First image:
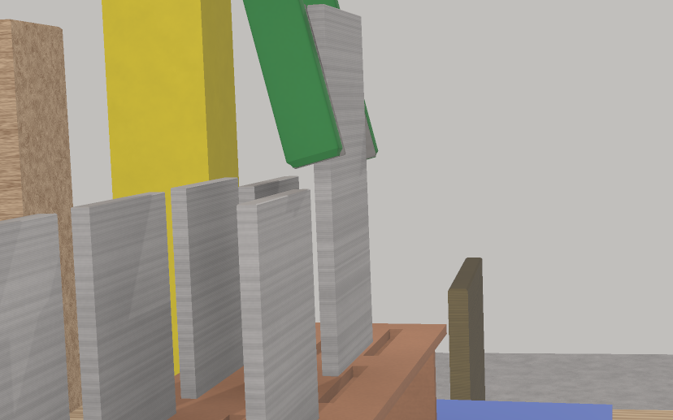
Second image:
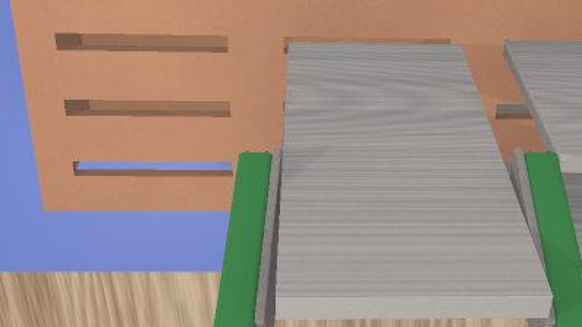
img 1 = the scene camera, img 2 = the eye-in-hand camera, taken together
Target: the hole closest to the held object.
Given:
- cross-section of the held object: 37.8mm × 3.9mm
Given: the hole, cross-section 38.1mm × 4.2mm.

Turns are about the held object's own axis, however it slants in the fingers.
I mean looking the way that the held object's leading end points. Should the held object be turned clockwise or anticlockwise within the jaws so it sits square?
anticlockwise
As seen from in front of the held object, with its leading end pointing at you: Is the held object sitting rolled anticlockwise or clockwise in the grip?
anticlockwise
